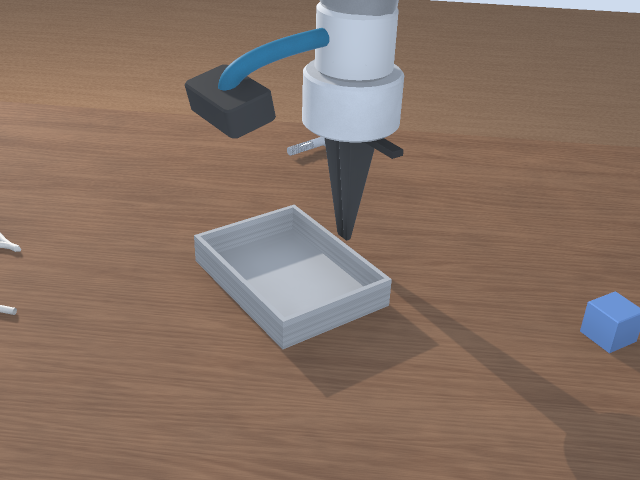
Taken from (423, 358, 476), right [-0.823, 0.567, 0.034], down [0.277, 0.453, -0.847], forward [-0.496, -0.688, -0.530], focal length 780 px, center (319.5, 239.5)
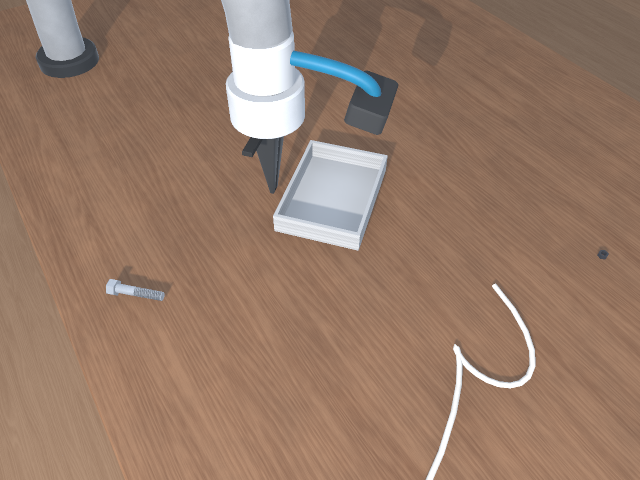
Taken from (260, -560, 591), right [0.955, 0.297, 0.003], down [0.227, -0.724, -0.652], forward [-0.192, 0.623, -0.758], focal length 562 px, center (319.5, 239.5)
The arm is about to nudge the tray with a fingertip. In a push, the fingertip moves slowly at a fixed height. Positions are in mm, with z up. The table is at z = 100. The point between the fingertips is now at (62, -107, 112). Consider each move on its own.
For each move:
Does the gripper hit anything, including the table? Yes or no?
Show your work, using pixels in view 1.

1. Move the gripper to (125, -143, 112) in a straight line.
Path of the gripper's tip: (343, 237) to (261, 238)
Height above the table: 12 mm to 12 mm
After 18 mm, a finger hits the tray at (323, 226).
Answer: Yes

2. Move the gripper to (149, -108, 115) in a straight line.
Path of the gripper's tip: (343, 237) to (258, 262)
Height above the table: 12 mm to 15 mm
After 16 mm, a finger hits the tray at (328, 231).
Answer: Yes
